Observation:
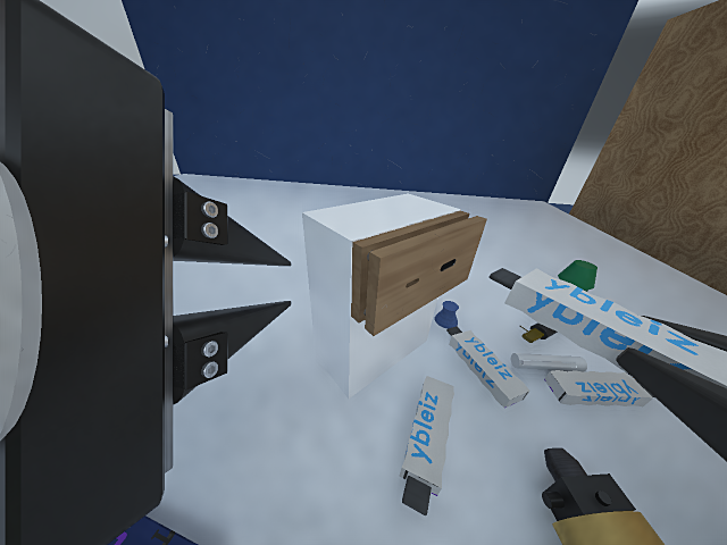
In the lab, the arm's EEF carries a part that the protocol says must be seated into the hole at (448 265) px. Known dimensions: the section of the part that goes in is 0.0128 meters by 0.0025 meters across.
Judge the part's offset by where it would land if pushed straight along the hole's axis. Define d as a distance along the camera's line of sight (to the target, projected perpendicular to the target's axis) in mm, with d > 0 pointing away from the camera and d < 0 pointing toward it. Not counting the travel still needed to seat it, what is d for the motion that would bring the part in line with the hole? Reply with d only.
9.4
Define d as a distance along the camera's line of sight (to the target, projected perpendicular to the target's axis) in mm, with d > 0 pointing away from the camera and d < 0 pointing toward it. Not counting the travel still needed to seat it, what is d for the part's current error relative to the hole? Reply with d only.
-9.4
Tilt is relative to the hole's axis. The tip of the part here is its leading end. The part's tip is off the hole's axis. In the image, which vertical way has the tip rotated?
Up
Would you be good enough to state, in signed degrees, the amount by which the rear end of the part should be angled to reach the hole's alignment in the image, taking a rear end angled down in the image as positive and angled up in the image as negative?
-3°
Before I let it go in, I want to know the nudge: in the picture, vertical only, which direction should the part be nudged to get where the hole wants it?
Down
